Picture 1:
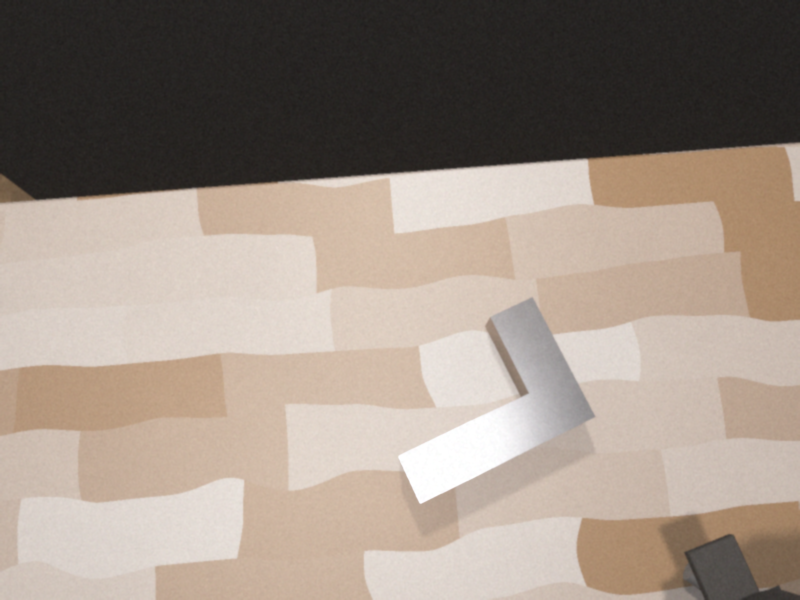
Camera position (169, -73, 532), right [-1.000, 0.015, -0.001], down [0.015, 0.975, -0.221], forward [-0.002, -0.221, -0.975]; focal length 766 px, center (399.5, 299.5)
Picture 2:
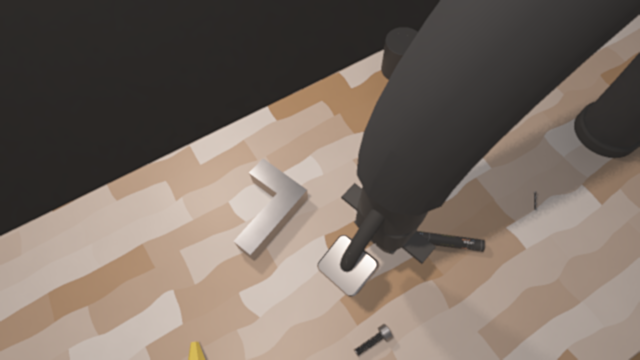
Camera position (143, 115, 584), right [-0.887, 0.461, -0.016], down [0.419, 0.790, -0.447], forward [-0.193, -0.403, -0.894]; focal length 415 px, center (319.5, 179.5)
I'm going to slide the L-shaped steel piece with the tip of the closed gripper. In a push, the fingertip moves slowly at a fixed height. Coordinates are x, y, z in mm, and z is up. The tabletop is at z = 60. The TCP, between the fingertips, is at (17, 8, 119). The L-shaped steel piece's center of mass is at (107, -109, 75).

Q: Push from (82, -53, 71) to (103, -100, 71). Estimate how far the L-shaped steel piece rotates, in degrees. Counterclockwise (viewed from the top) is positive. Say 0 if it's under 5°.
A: 0
